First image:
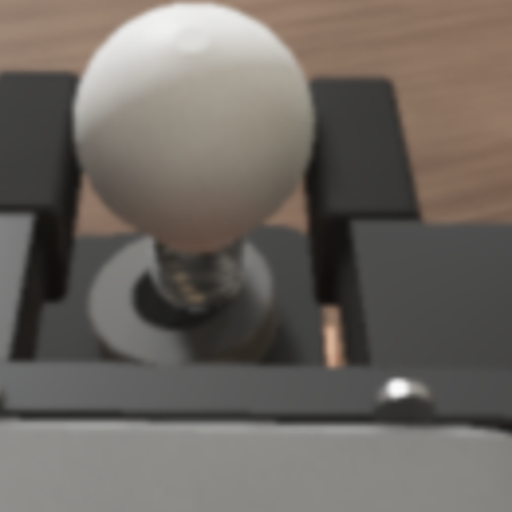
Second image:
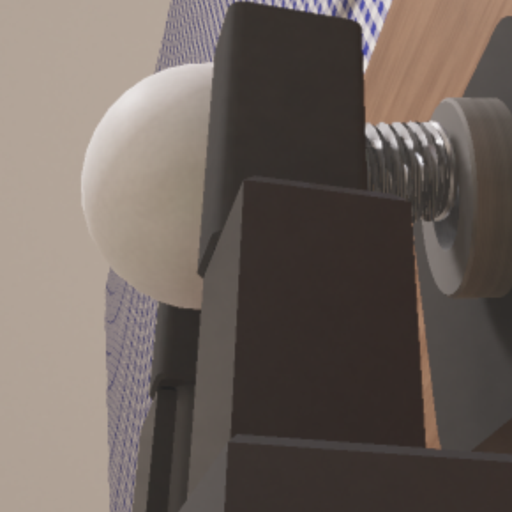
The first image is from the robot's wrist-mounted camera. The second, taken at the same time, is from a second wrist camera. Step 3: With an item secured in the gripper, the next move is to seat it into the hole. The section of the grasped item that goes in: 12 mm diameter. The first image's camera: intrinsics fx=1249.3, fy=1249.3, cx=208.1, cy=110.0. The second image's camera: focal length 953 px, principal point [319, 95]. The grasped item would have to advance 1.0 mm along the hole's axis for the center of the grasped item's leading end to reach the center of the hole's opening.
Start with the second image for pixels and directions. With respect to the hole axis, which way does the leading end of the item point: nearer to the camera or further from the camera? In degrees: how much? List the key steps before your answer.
If it were straight, the item would be seen about 75° from end-on
It's seen about 66° from end-on
Its tail end leans 75 - 66 = 9° nearer to the camera, so its leading end points further from the camera
=> Further, 9°
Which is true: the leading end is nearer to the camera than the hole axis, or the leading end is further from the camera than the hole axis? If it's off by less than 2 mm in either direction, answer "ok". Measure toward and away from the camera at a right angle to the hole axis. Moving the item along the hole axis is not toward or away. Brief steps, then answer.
The second image: leading end at [438, 170], hole at [444, 196]
The first image: leading end at [198, 272], hole at [180, 292]
Let g be the gap along the axis, d the offset away from the second image's camera, and s the offset downward in the second image
s ≈ -3.1 mm
In the second image it looks 0.7 mm out along the axis: 0.96 g + 0.27 d = 0.7
In the first image it looks 2.8 mm across the axis (right is positive): -0.79 d - 0.61 s = 2.8
Solving: g = 1.1 mm, d = -1.2 mm
=> ok
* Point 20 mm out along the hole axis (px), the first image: [157, 175]
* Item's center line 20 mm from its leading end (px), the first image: [195, 168]
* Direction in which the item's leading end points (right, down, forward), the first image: [0.01, 0.69, 0.73]
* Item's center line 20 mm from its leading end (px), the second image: [272, 180]
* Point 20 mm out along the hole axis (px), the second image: [275, 197]
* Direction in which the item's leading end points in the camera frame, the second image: [0.96, -0.03, 0.29]
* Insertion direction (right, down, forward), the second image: [0.99, 0.01, 0.14]
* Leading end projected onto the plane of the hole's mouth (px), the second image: [446, 170]
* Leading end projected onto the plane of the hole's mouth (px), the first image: [199, 277]
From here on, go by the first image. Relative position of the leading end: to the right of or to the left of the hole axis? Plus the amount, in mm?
Right, 2.7 mm
